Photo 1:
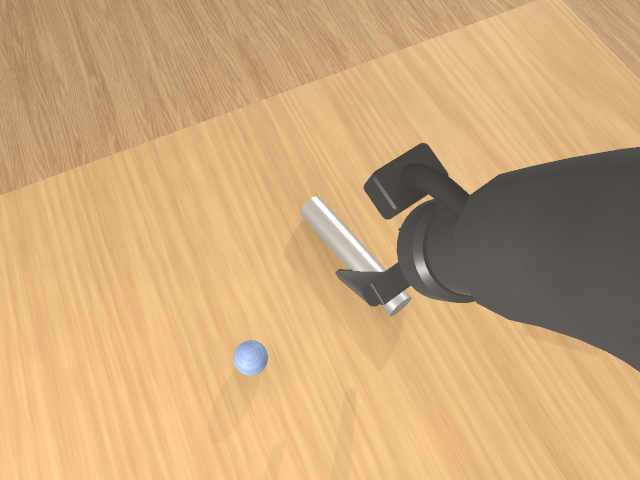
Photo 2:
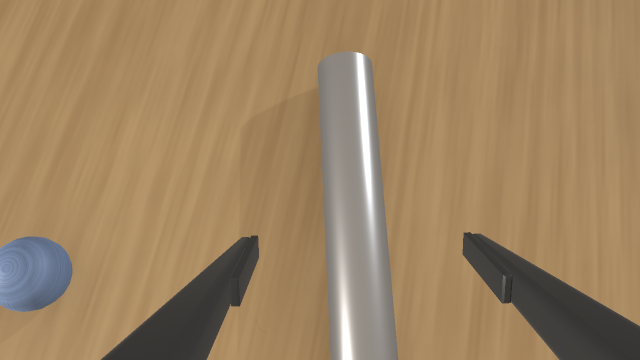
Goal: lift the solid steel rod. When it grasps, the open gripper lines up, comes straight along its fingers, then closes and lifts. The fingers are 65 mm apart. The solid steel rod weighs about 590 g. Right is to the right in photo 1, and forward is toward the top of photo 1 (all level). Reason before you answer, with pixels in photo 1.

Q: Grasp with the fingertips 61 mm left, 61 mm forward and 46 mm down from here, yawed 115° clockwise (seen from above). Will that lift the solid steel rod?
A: Open fingertips: [299, 191] and [311, 246]
Their height above the table: 14 mm
Way in: clear.
The fingers overlap it by 8 mm from their tips.
They meet a corner or a slope.
That's too steep for friction to hold.
Answer: No.
